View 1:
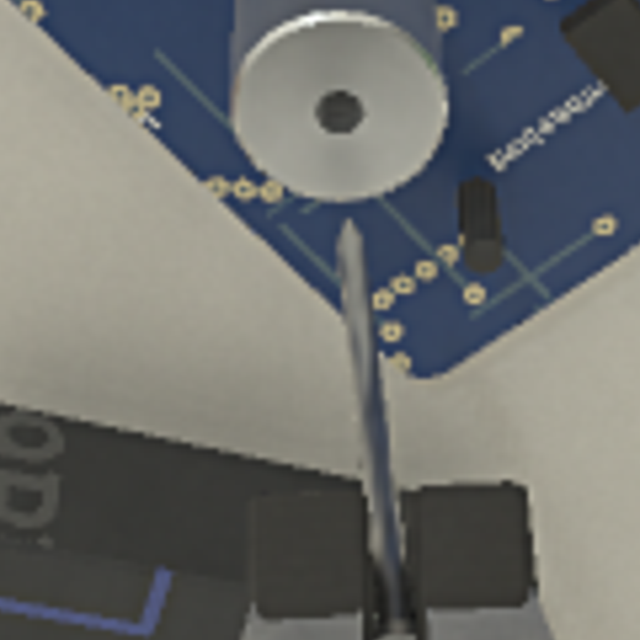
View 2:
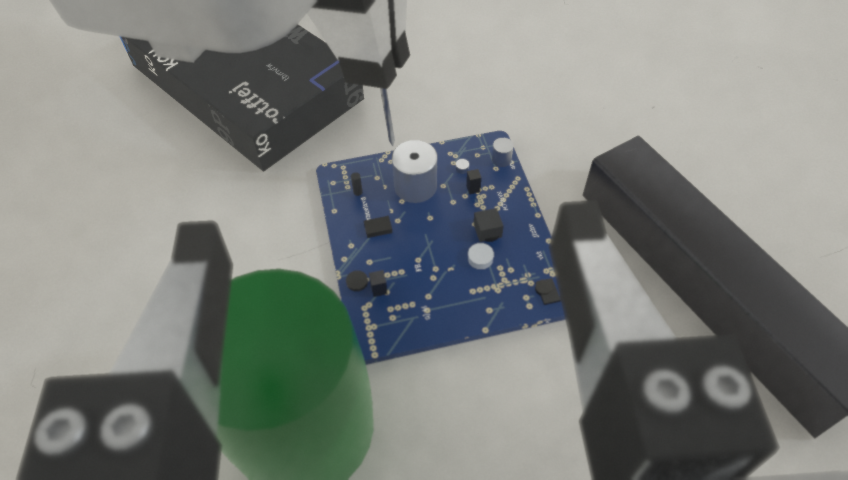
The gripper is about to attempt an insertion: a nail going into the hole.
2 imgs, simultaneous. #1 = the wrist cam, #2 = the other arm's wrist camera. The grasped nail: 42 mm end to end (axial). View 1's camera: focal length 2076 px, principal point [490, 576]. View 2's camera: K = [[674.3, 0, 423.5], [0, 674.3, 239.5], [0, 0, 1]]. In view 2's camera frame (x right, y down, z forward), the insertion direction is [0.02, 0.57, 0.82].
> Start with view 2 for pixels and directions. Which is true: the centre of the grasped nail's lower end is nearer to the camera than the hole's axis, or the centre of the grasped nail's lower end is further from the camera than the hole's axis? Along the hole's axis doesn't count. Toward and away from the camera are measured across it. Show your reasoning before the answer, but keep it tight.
View 2: tip at [392, 146], hole at [414, 156]
View 1: tip at [348, 219], hole at [339, 112]
Let g be the gap along the axis, d the offset away from view 2's camera, and s the offset to the right in view 2
s ≈ -6.8 mm
In view 2 it looks 3.5 mm out along the axis: 0.67 g + 0.75 d + 0.02 s = 3.5
In view 1 it looks 0.3 mm across the axis (right is positive): -0.88 d - 0.47 s = 0.3
Solving: g = 1.7 mm, d = 3.3 mm
Answer: Further

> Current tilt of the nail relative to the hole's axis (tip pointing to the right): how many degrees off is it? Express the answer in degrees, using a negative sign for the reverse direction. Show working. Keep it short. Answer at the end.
Tip at [392, 146]
20 mm back along its center line: [385, 102]
If it were straight, that would be at [389, 100]
The difference has a component of 3.8 px to the left
At about 3.33 px/mm, that's 3.8 / 3.33 = 1.1 mm
Its back end leans asin(1.1 / 20) = 3° that way, so its tip points to the right
Answer: 3
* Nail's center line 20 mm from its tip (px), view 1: [370, 407]
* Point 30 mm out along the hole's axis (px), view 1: [351, 386]
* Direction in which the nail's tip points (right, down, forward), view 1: [-0.12, -0.71, 0.69]
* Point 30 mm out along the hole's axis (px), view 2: [411, 86]
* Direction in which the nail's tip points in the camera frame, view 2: [0.07, 0.55, 0.83]
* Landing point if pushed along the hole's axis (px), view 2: [393, 149]
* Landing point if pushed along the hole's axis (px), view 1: [347, 206]
